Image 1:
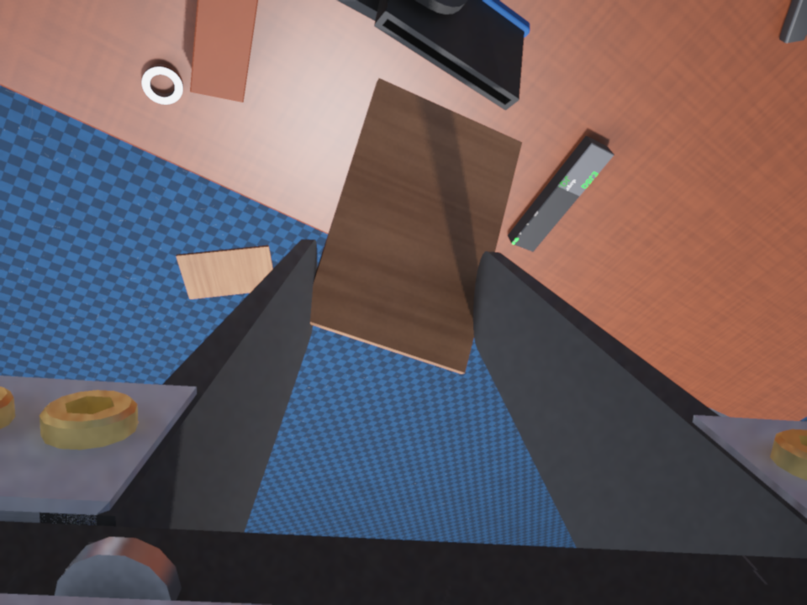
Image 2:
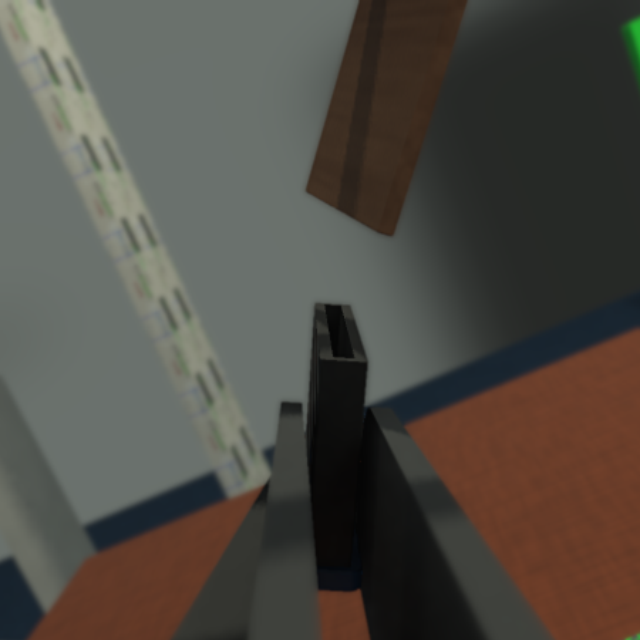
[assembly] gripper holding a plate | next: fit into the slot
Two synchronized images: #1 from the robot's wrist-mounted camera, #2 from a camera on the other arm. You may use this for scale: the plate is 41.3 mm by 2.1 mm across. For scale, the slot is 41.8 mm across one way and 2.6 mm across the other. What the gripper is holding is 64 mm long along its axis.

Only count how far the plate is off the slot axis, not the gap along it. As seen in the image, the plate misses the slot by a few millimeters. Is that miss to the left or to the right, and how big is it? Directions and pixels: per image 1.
To the right, 2.1 mm
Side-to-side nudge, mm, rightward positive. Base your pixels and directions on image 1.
-2.1 mm
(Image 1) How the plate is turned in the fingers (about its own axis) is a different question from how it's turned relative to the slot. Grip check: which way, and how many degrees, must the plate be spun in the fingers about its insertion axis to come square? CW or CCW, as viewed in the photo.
CCW 15°
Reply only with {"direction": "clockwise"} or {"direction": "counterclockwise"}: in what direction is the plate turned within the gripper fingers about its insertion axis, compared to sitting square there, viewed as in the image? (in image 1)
{"direction": "clockwise"}
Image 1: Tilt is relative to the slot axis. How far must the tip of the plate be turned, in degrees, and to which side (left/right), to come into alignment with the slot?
7 degrees, left
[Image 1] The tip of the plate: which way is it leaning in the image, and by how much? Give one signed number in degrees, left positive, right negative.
-7°
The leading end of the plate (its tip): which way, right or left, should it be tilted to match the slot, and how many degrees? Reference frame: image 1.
Left, 7°
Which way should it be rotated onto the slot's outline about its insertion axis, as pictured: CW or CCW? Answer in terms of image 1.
CW
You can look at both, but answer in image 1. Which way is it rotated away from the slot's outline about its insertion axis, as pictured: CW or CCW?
CCW
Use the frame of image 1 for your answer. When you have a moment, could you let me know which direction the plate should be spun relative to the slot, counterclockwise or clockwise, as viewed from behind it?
Clockwise
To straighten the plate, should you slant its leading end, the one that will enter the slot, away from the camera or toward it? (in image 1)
away
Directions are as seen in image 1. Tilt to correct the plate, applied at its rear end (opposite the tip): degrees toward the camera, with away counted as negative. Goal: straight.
11°
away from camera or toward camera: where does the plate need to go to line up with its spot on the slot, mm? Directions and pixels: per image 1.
toward camera, 1.0 mm
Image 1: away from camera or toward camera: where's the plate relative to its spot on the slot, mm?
away from camera, 1.0 mm
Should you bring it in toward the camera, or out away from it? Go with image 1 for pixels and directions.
In toward the camera
